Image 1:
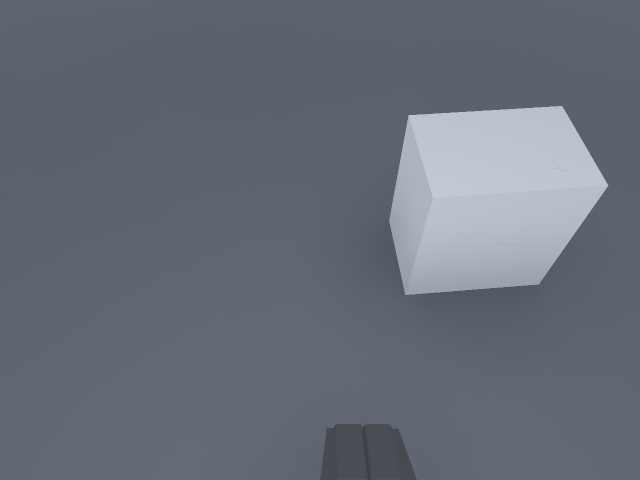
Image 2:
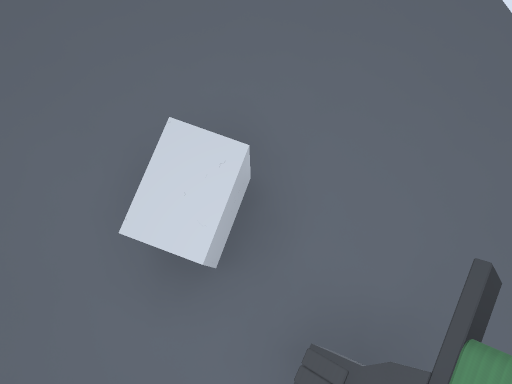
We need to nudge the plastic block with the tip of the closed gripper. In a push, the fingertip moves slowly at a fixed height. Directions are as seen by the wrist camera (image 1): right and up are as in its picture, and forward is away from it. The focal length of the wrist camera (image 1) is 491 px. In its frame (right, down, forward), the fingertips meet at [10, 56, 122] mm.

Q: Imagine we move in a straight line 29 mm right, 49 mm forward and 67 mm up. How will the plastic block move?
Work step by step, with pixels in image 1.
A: The push goes from [361, 463] to [432, 205].
In image 1, it goes mostly up.
The center of mass is at [478, 206]. Projected to the push's height, it's at [470, 226].
The push's line passes left of the center of mass.
Pushing up, left of the center of mass, turns it clockwise.
Answer: It slides, and turns clockwise by about 55° (seen from above).

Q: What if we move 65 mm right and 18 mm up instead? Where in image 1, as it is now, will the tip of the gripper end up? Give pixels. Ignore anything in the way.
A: [623, 392]
